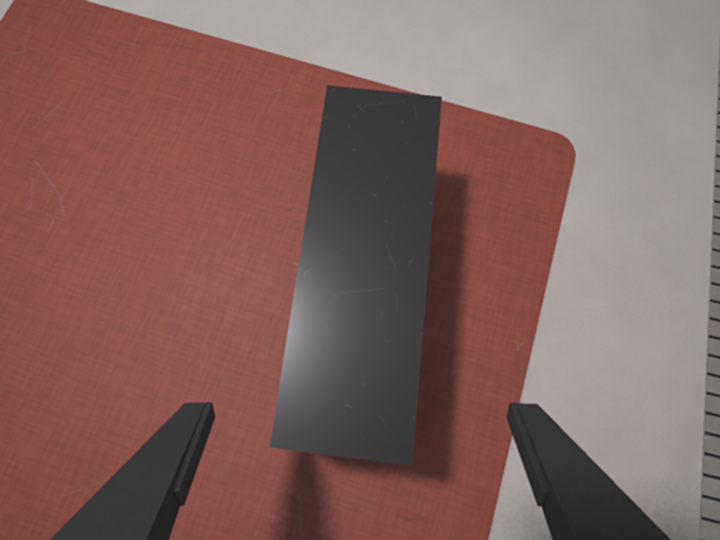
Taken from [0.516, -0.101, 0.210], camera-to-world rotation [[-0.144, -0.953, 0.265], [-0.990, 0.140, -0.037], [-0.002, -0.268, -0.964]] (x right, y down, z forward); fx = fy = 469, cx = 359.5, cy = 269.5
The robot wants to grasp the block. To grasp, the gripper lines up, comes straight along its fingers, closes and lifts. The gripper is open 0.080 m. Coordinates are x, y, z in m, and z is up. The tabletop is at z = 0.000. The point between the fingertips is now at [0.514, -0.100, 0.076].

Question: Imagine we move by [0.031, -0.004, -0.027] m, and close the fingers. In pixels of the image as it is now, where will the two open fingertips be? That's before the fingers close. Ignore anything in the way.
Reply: [243, 313] and [474, 314]

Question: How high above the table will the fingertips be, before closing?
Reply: 0.049 m

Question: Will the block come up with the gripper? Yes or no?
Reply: Yes
